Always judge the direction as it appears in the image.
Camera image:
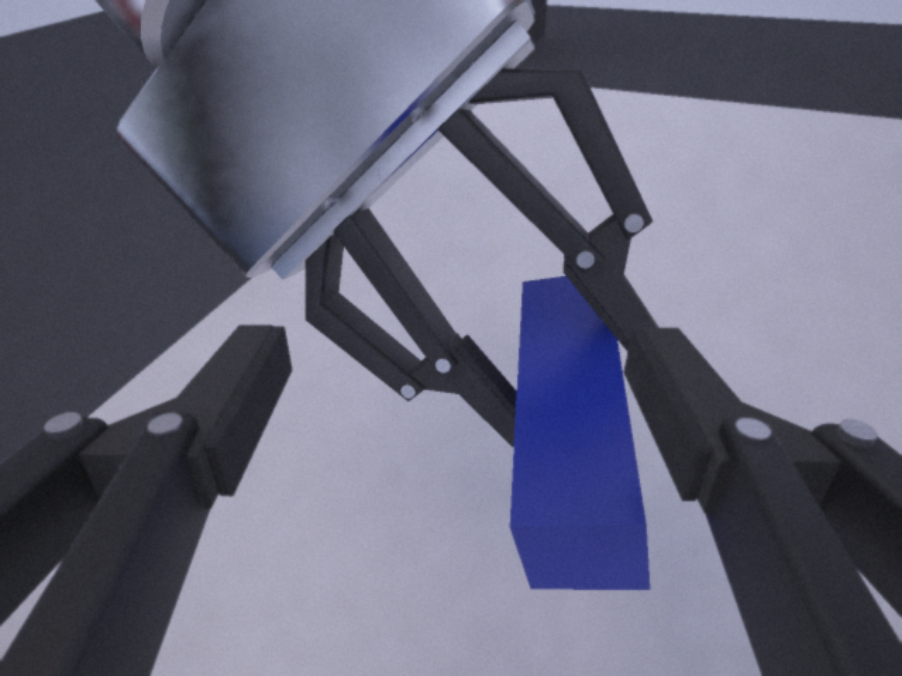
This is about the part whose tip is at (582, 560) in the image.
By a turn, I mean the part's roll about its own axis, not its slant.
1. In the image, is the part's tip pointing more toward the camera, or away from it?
Toward
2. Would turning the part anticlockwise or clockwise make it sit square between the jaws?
Anticlockwise
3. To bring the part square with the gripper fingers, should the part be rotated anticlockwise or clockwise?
Anticlockwise
